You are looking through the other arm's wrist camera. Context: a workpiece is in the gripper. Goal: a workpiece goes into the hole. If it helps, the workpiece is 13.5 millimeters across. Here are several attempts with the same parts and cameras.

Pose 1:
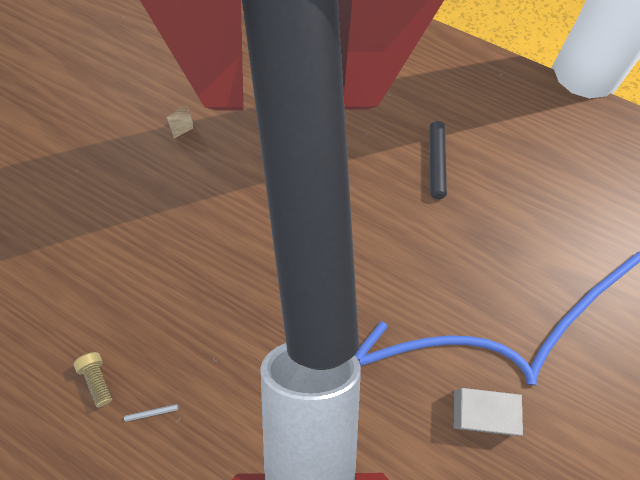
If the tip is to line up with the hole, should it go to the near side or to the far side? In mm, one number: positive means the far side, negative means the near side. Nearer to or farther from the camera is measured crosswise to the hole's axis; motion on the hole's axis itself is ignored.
0.6
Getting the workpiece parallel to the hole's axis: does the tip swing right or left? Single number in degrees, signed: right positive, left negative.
-5
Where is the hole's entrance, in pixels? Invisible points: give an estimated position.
(310, 365)

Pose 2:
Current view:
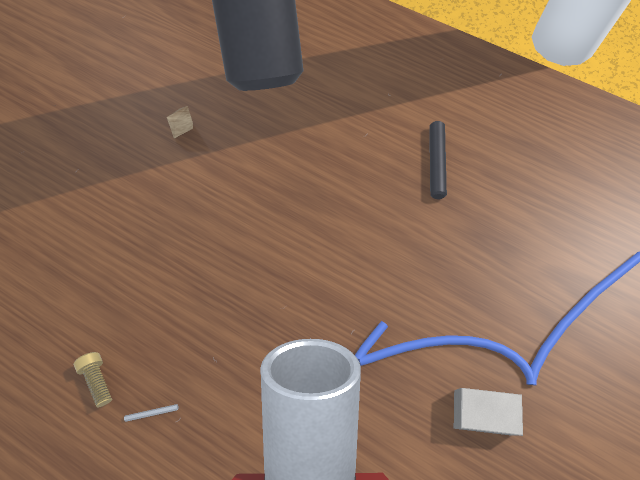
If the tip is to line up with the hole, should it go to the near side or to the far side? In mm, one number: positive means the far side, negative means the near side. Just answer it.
-11.7
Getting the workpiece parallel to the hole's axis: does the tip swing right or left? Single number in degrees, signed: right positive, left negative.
-7
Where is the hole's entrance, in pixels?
(310, 365)

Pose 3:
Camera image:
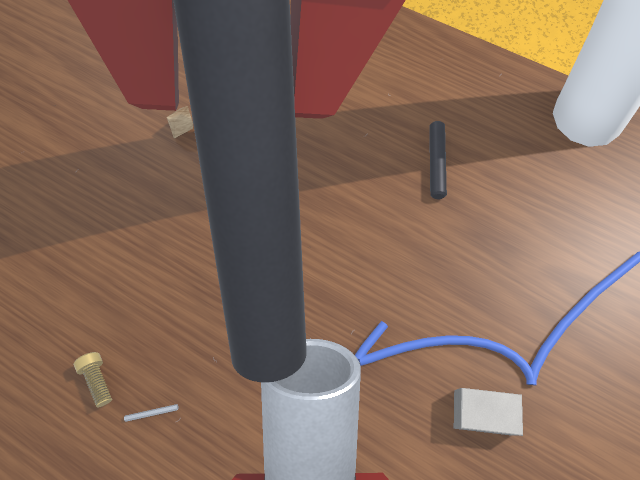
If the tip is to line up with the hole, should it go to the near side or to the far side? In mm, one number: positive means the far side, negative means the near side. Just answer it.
3.2
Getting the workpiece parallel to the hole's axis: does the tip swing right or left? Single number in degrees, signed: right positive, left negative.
-3
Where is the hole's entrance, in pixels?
(310, 365)

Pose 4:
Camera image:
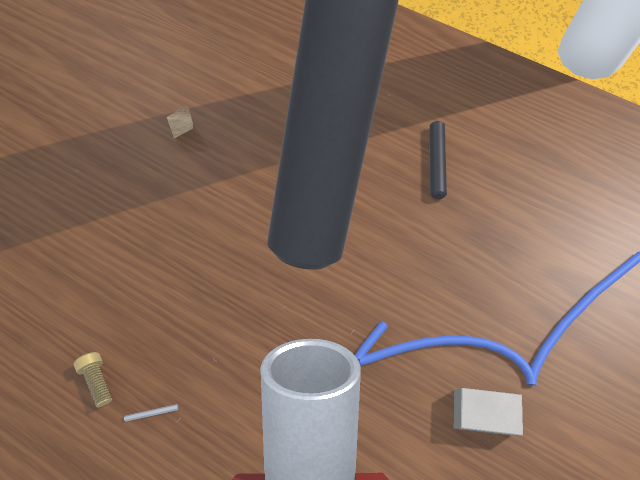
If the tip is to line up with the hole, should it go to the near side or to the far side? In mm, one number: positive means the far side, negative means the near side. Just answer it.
-1.6
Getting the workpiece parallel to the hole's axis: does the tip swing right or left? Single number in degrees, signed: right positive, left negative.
10
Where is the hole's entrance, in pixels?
(310, 365)

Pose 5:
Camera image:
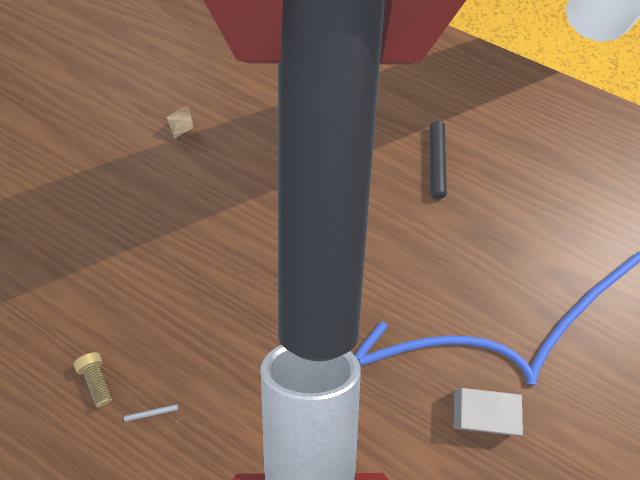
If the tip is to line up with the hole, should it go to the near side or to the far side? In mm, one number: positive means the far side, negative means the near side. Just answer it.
8.1
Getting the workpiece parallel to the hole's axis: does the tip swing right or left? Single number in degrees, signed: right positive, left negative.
1
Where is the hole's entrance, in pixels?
(310, 365)

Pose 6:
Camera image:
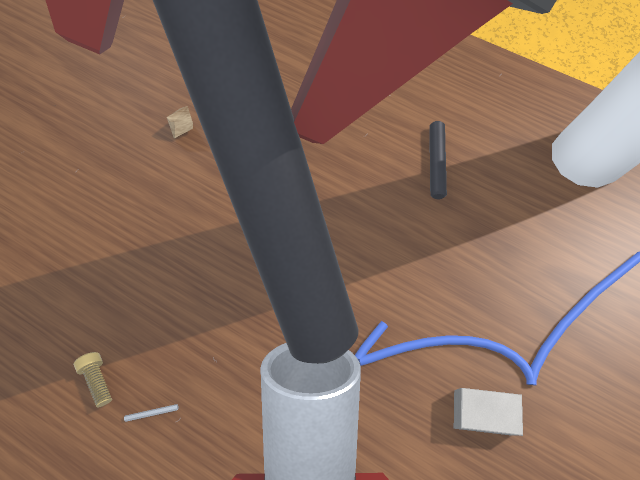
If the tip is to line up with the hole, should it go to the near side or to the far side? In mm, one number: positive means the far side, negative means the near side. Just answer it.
-0.1
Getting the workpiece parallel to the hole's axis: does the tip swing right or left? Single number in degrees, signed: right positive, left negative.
-17
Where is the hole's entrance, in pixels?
(310, 365)

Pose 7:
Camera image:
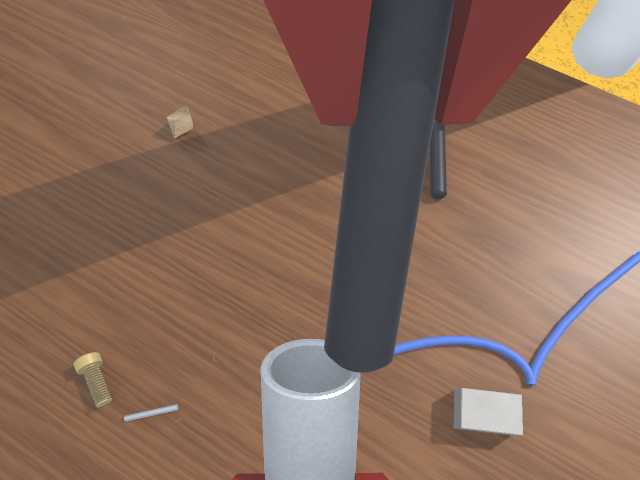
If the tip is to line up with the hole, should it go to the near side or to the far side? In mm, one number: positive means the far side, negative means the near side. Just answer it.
-2.2
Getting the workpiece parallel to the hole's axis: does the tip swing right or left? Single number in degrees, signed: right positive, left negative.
5
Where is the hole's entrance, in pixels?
(310, 365)

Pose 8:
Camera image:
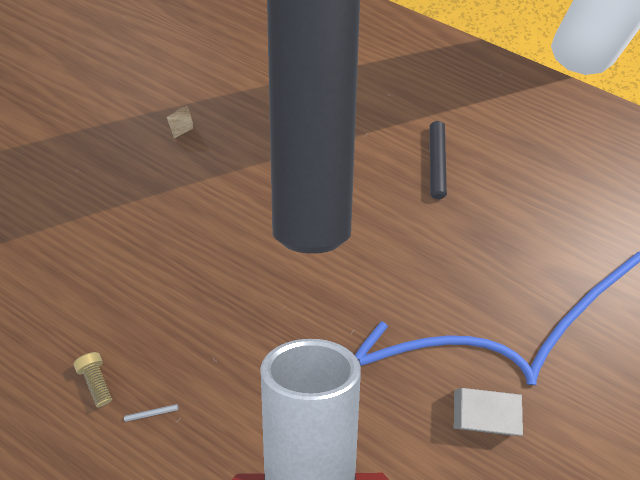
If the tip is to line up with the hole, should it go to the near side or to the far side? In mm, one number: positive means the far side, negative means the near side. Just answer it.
0.0
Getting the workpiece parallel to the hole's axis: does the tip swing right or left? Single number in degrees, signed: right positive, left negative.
0
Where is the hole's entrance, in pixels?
(310, 365)
